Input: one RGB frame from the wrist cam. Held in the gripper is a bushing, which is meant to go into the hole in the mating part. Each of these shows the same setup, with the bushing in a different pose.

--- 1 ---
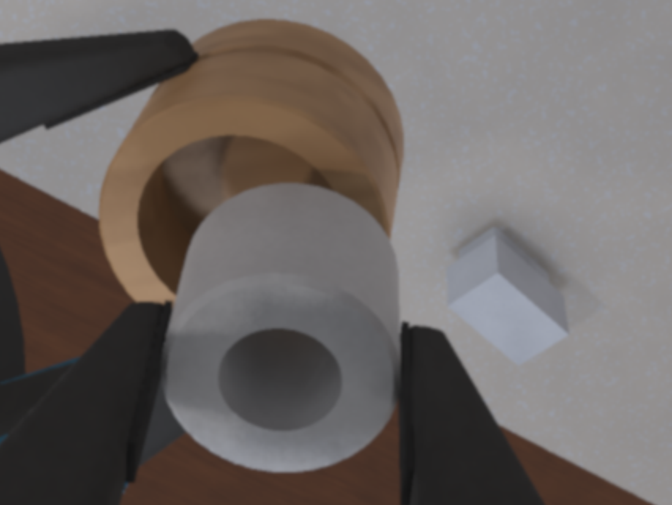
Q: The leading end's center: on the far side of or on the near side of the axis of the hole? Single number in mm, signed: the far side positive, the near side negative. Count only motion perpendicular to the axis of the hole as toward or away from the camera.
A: +1
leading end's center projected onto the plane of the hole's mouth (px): (296, 259)

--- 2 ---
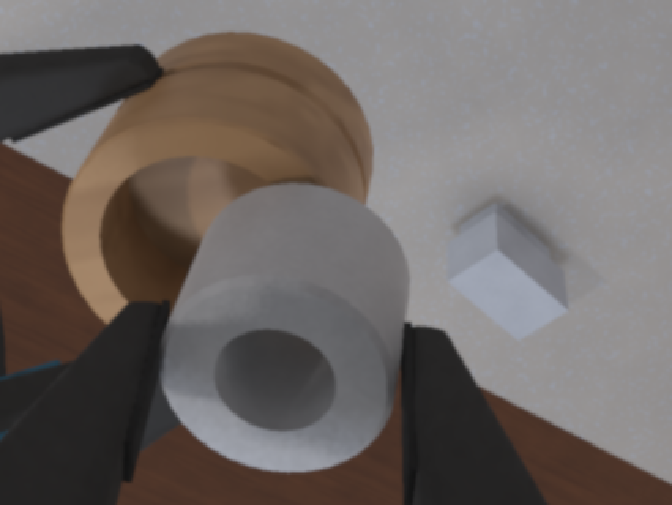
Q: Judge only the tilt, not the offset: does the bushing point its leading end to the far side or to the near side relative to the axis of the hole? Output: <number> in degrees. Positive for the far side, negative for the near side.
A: 0
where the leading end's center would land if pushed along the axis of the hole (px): (305, 268)

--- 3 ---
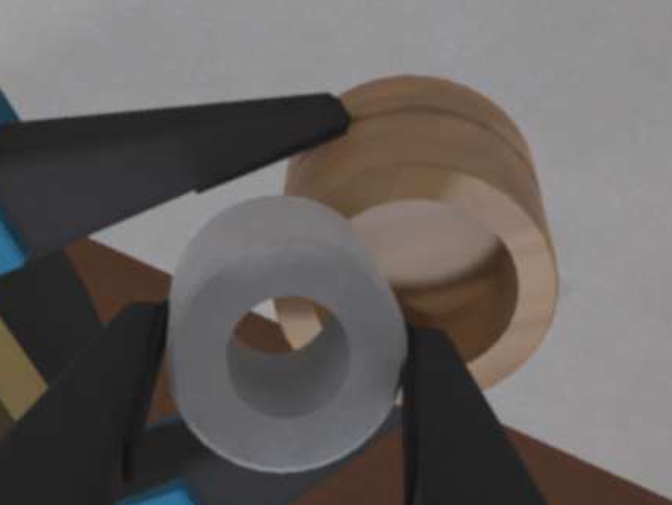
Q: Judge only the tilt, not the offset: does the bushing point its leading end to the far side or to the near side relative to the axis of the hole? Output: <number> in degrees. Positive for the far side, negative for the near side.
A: +17
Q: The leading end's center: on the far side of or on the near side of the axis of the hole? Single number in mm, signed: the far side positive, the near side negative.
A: -2
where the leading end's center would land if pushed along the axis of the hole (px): (281, 267)

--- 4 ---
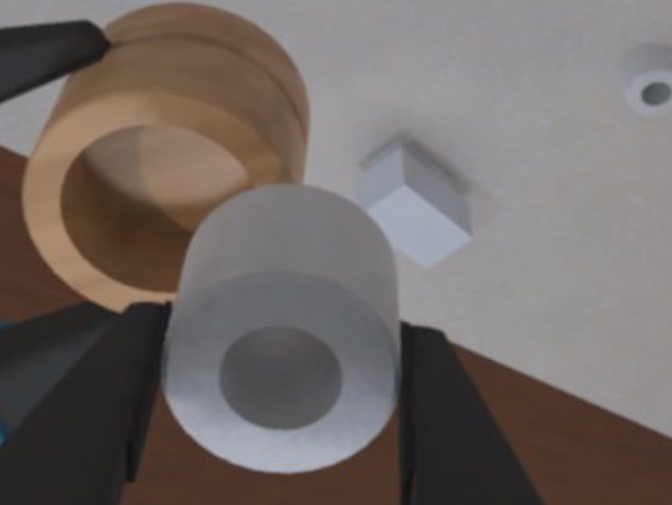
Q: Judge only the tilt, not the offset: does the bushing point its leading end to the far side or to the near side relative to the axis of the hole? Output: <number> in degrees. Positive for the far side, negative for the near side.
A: +5
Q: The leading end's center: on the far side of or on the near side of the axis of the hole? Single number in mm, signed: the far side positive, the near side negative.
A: -3
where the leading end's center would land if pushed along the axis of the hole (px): (298, 214)

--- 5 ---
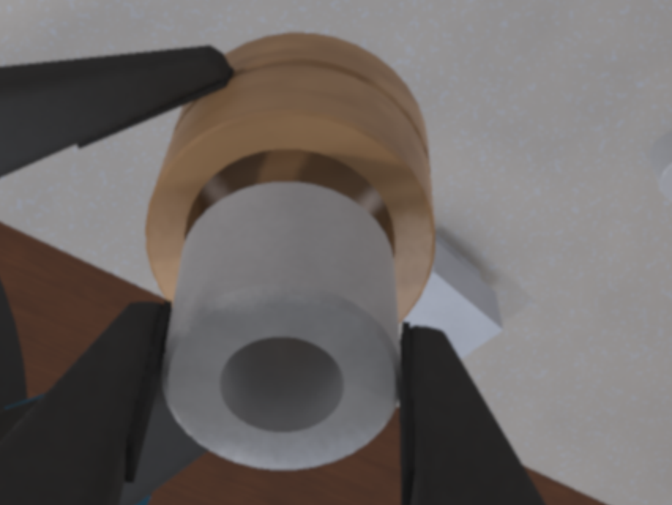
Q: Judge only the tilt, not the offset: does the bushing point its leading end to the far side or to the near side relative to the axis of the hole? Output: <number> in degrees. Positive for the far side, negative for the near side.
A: -5
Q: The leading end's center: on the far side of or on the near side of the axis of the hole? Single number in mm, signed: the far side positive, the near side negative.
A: 0
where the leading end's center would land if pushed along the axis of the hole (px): (290, 244)

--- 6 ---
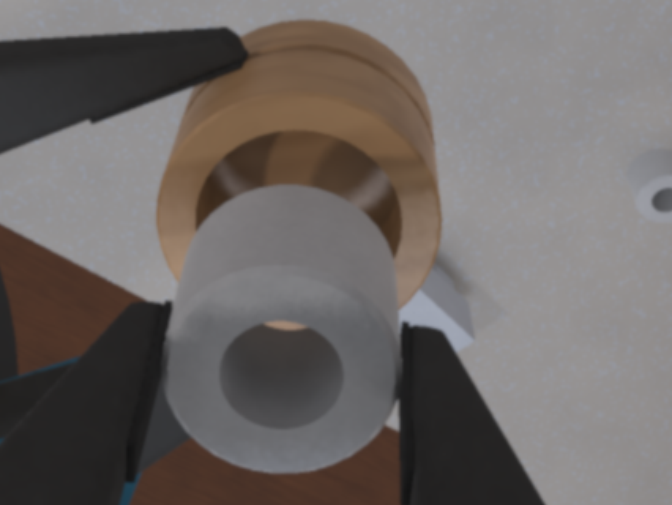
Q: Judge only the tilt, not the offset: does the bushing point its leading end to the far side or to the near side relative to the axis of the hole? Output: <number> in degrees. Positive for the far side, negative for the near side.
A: +2
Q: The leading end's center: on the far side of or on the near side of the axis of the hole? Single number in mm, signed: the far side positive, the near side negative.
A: +2
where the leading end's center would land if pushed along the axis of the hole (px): (294, 241)

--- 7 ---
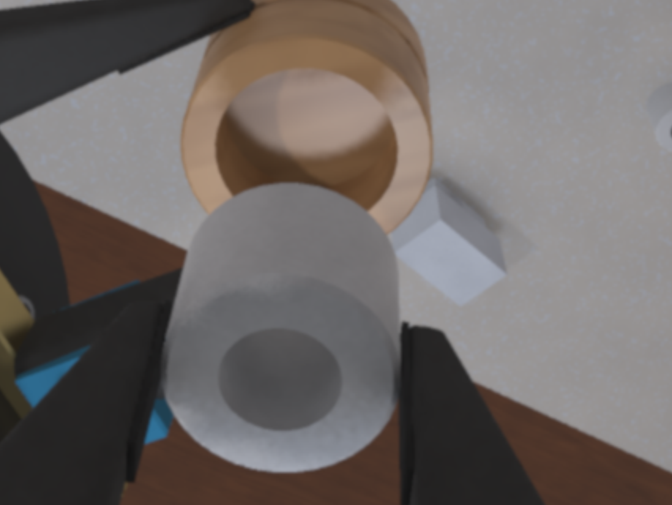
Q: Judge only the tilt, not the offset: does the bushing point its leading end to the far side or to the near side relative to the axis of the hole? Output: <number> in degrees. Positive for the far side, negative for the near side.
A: 0
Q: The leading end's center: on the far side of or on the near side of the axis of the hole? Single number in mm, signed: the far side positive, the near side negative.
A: 0
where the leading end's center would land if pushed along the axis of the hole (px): (306, 151)

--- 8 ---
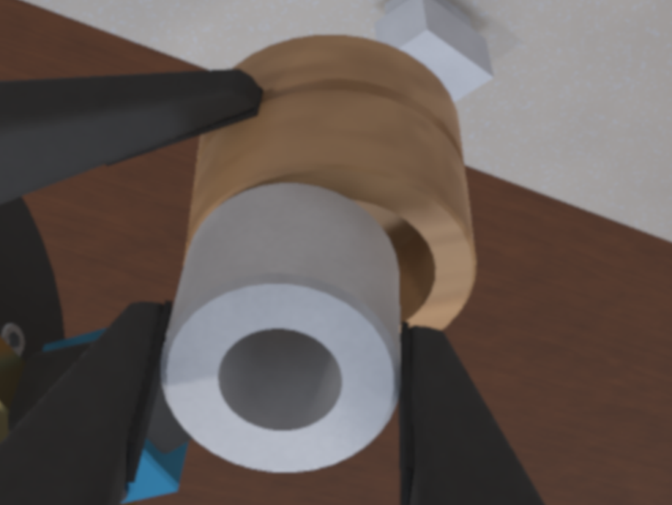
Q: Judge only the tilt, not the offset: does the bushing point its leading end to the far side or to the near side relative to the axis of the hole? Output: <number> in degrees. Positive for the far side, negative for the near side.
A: +14
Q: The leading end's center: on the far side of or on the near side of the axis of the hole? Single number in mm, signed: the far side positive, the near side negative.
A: -3
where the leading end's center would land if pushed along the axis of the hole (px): (292, 253)
